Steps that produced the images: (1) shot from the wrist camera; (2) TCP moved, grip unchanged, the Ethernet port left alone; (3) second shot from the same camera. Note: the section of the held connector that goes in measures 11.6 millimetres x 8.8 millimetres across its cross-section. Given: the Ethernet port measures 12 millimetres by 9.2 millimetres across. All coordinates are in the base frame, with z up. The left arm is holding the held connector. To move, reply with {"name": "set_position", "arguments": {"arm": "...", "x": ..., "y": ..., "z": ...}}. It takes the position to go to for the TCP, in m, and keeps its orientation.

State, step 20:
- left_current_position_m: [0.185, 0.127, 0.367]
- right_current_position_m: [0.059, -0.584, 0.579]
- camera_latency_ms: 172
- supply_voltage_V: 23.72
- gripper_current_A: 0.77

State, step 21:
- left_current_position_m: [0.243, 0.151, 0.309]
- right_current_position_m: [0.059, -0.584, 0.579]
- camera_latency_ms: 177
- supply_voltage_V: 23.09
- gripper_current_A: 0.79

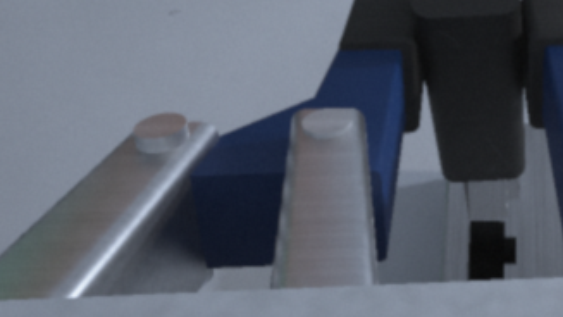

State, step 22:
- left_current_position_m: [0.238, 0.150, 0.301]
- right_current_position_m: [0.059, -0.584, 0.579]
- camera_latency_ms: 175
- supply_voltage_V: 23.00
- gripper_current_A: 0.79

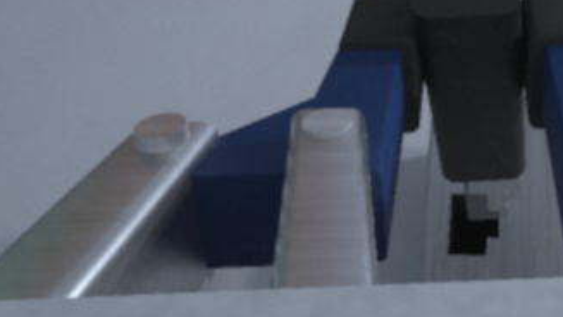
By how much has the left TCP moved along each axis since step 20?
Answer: [0.053, 0.023, -0.066]
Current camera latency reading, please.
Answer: 175 ms
